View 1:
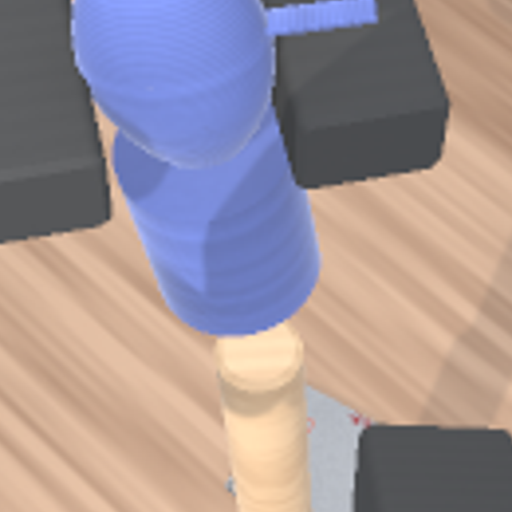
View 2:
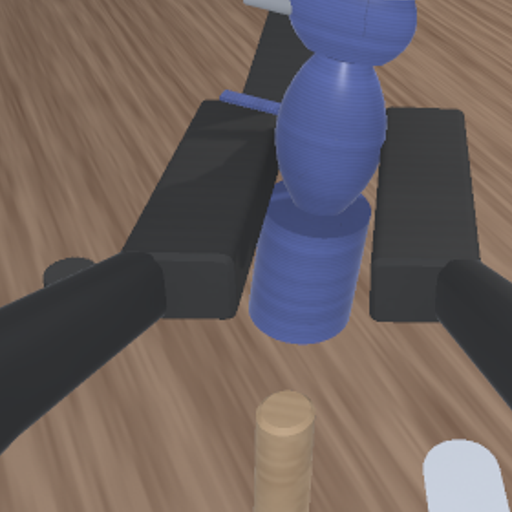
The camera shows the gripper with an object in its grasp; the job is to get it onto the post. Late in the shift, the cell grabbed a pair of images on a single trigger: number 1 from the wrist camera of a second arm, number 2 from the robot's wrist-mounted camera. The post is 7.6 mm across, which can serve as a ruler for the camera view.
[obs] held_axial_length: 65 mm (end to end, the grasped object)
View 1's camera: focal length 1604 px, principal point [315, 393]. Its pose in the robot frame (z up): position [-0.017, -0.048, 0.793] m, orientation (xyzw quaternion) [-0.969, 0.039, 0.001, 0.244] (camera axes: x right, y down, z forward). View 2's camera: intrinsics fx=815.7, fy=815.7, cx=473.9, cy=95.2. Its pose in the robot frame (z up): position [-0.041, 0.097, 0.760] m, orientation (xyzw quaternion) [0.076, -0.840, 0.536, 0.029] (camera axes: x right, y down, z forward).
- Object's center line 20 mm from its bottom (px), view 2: [323, 175]
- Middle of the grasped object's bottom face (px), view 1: [239, 267]
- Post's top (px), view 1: [258, 348]
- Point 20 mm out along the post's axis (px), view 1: [244, 214]
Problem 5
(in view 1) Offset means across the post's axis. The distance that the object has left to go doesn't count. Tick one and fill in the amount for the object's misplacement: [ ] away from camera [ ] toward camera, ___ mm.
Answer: Toward camera, 1.6 mm
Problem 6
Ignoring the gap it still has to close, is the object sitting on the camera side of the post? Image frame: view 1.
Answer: Yes
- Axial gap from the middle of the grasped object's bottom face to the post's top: 15.4 mm
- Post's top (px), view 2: [286, 408]
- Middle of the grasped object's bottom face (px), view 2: [299, 310]
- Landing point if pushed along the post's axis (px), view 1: [250, 365]
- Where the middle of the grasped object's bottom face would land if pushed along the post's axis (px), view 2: [295, 400]
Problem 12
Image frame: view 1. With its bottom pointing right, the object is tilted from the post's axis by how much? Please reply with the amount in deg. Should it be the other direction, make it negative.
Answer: 5
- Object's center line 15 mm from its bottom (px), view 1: [205, 151]
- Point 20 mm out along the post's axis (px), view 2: [291, 287]
